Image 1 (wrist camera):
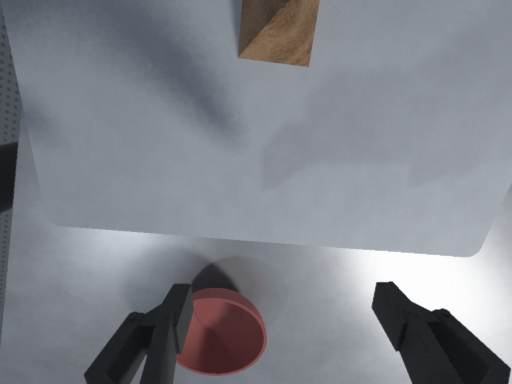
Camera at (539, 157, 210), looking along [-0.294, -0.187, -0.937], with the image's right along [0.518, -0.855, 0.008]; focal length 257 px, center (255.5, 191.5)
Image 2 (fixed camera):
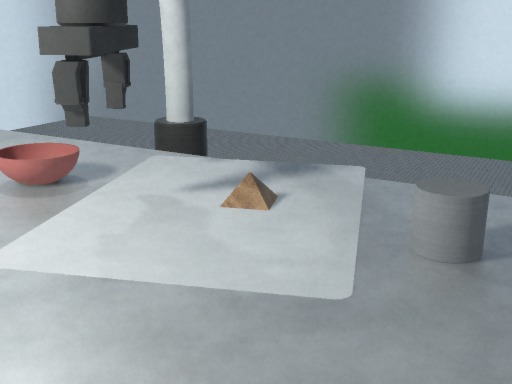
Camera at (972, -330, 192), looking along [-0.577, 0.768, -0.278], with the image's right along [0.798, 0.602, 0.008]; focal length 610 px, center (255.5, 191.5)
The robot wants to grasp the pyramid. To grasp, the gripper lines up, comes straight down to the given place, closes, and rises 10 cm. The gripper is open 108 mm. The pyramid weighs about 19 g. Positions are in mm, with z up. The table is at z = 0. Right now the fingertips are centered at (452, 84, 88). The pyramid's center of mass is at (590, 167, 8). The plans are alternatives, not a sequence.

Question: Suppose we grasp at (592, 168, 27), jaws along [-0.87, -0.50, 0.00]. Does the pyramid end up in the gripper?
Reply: No

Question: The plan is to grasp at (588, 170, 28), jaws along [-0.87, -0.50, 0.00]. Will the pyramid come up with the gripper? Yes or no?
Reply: No
